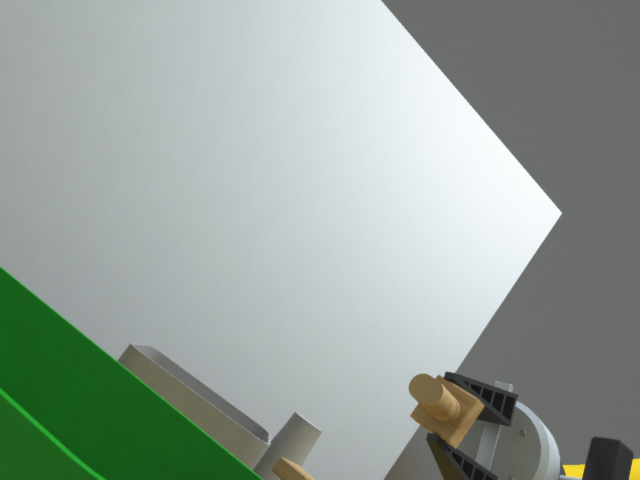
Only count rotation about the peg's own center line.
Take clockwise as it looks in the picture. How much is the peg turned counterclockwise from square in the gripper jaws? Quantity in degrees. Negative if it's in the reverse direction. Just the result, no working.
-19
